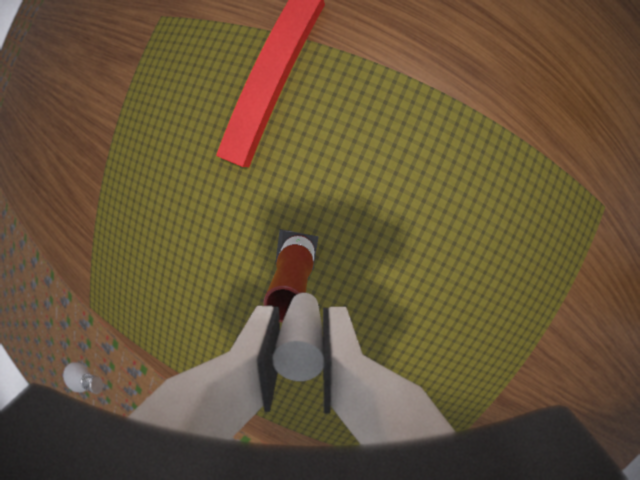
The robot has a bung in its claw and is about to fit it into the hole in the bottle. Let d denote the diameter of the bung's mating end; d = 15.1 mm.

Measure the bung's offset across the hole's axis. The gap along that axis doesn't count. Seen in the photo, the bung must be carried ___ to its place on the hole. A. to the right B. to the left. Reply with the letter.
B

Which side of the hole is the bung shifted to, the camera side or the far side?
The camera side, 3 mm.

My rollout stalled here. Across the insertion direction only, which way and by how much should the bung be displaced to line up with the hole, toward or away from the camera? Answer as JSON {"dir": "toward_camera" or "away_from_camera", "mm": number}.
{"dir": "away_from_camera", "mm": 3}
